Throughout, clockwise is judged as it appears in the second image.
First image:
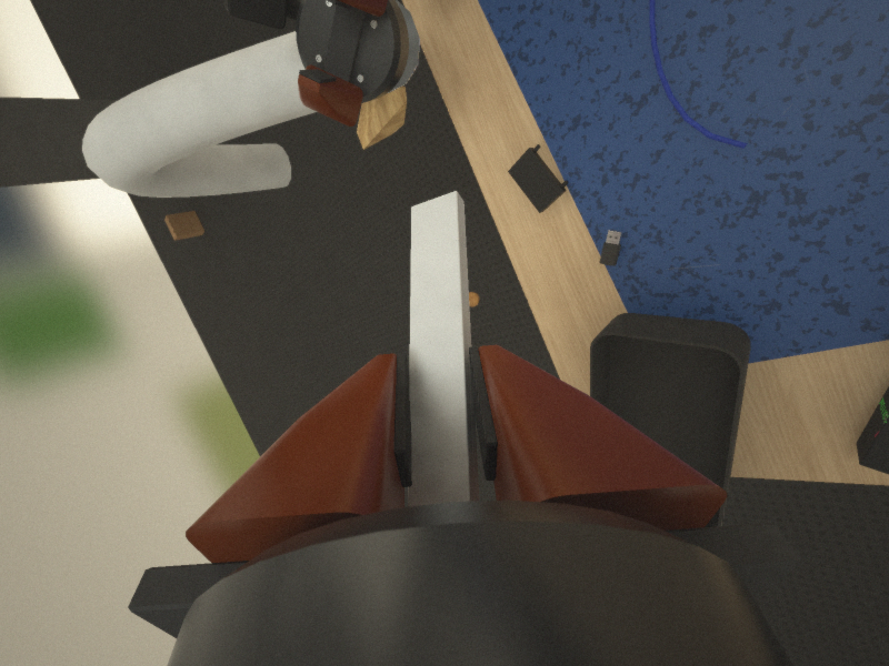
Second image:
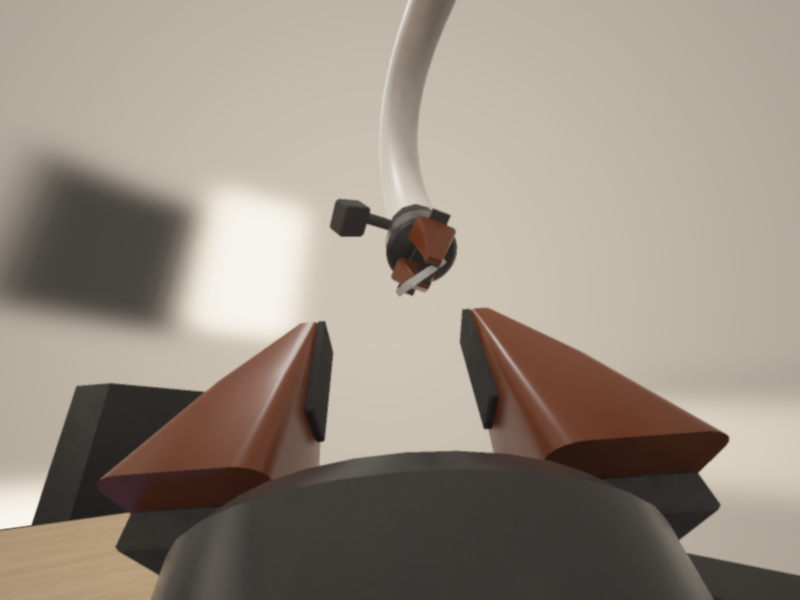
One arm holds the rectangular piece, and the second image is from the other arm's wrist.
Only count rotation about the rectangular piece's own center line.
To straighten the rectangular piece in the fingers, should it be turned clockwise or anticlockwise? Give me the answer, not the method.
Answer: anticlockwise
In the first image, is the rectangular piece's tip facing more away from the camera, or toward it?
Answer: away
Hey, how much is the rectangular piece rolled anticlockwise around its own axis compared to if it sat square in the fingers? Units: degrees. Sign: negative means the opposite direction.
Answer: -25
